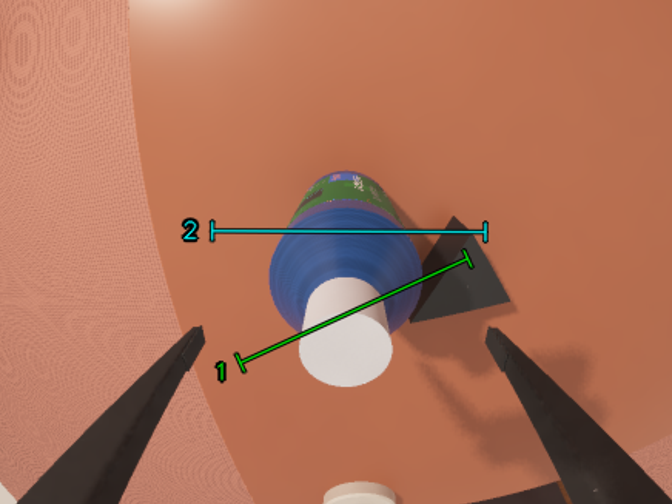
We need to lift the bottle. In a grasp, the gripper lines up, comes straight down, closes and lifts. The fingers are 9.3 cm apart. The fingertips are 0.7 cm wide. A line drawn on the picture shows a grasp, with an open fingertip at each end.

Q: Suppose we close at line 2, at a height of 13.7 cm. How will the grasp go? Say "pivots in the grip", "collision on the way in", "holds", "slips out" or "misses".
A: misses
